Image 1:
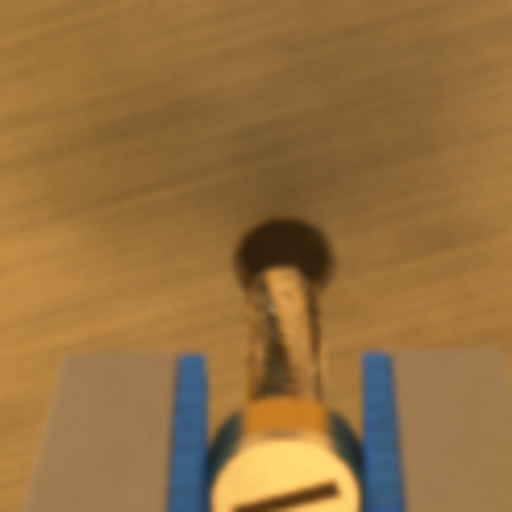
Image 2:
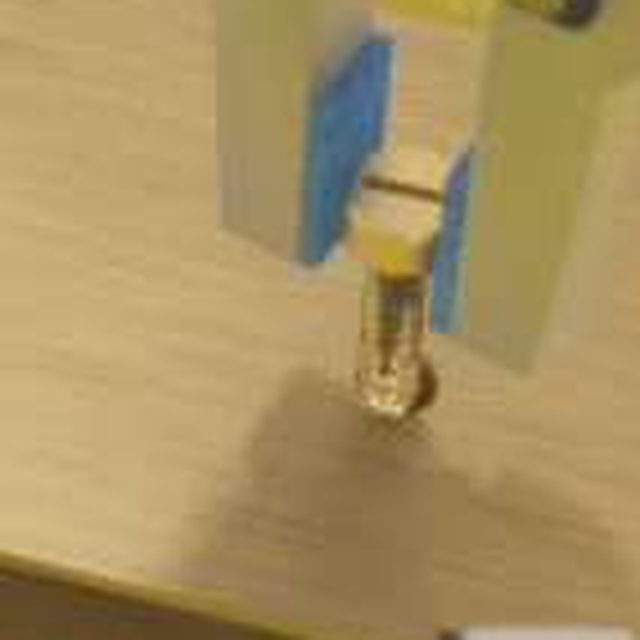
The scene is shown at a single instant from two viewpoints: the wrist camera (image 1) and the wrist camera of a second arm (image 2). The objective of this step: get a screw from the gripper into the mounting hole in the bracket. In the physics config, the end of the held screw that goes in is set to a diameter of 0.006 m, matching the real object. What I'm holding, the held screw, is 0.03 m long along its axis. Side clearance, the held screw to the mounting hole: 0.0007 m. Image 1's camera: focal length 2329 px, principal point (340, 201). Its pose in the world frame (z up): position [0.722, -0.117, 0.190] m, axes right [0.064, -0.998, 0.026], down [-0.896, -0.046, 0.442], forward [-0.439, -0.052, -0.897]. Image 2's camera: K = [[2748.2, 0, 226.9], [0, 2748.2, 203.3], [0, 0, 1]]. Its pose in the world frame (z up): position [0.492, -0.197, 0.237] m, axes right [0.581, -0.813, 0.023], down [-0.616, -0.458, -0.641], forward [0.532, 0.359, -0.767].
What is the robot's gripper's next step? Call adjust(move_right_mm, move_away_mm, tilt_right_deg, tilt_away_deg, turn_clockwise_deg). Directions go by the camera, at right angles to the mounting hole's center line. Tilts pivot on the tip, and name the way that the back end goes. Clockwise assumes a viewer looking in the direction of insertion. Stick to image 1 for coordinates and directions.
adjust(0.1, -2.7, 0, 0, 0)
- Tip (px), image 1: (283, 297)
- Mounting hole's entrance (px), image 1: (284, 261)
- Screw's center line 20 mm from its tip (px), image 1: (285, 426)
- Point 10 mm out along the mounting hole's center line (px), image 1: (285, 321)
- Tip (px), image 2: (384, 391)
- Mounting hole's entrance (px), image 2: (398, 379)
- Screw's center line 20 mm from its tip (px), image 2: (399, 261)
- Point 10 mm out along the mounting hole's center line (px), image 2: (406, 316)
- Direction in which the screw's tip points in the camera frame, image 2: [-0.02, 0.64, 0.77]
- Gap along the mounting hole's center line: 1.1 mm
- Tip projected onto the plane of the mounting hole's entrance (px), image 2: (383, 398)
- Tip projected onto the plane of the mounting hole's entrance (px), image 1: (283, 290)
